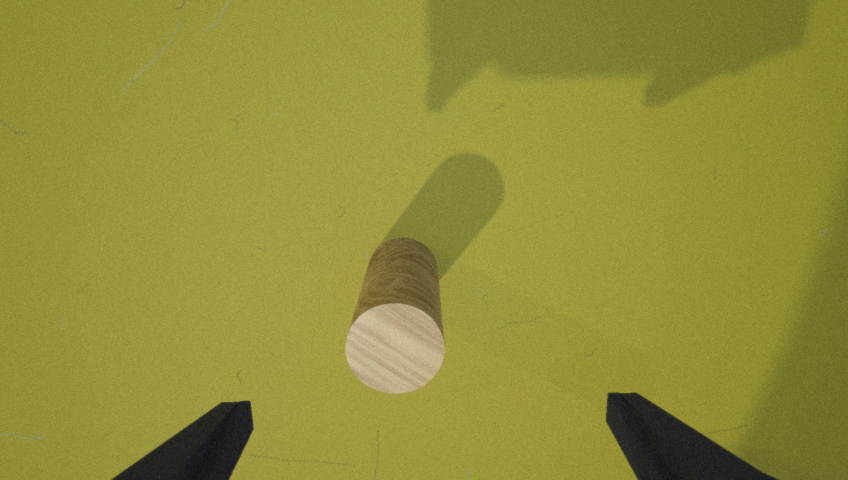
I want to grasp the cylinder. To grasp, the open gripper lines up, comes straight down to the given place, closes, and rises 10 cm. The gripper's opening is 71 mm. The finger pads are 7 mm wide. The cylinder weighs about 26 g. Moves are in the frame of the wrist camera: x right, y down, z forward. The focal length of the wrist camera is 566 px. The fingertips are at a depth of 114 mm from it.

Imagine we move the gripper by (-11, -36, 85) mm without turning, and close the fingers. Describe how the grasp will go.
It slips out as the fingers close.

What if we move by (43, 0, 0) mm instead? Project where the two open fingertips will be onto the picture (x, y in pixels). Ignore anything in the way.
(467, 414) and (821, 406)

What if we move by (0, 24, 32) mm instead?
(290, 469) and (566, 463)

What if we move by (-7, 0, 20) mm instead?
(248, 387) and (547, 380)

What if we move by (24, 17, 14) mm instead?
(379, 471) and (693, 464)
